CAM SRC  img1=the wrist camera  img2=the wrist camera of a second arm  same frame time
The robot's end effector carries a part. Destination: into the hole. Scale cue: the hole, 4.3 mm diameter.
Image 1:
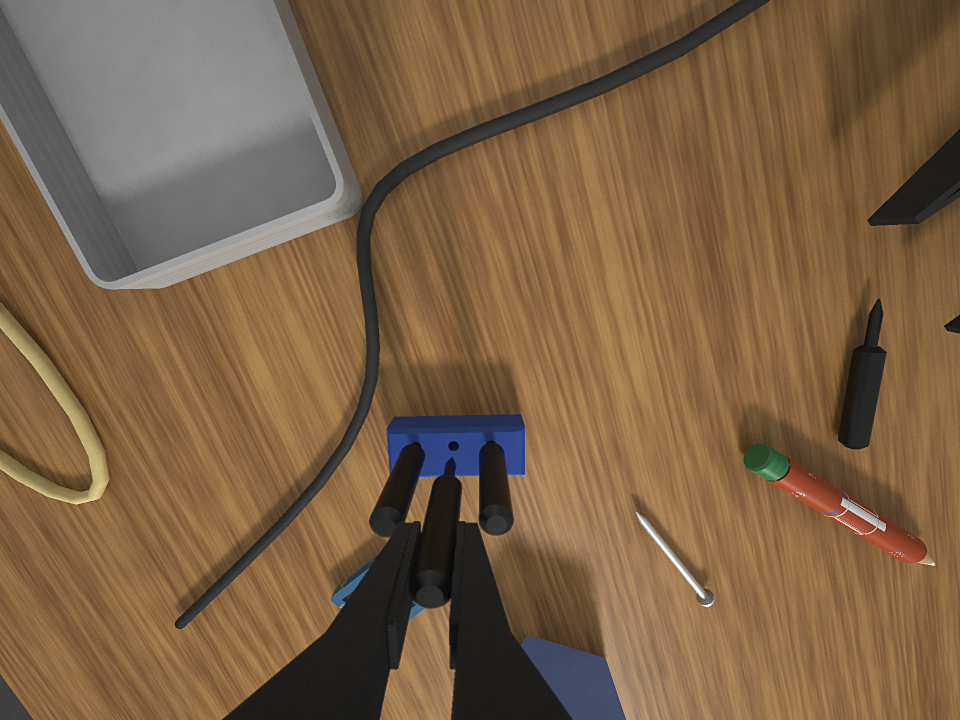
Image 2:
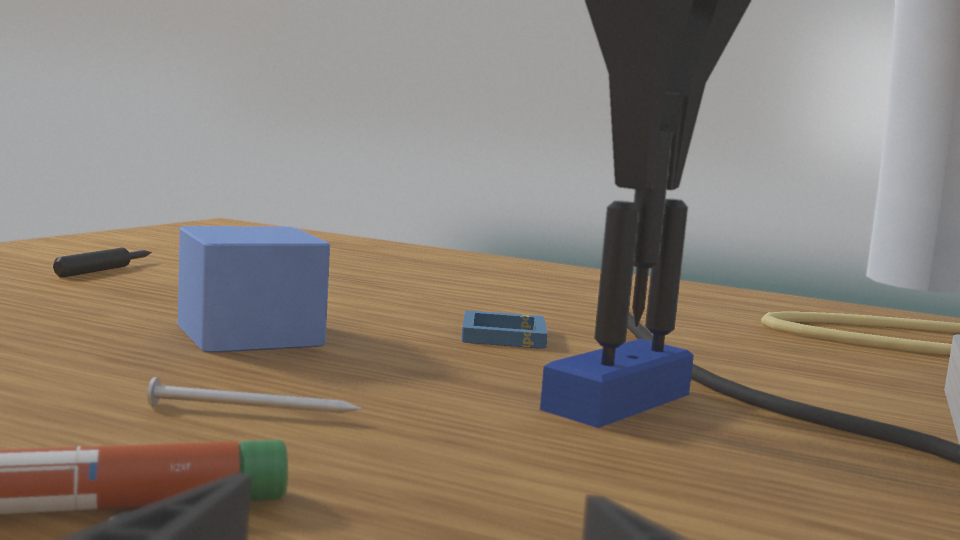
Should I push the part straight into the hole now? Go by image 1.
Yes. It's lined up and straight, so guide it straight in.
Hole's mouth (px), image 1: [453, 446]
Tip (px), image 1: [452, 457]
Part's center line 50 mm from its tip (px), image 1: [436, 552]
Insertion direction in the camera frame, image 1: [0.00, -0.20, 0.98]
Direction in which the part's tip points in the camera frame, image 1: [0.00, -0.20, 0.98]
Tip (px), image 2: [636, 326]
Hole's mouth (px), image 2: [633, 357]
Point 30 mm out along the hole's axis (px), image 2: [643, 264]
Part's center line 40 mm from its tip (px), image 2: [649, 200]
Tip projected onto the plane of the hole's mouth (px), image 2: [633, 357]
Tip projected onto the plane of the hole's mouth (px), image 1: [453, 446]
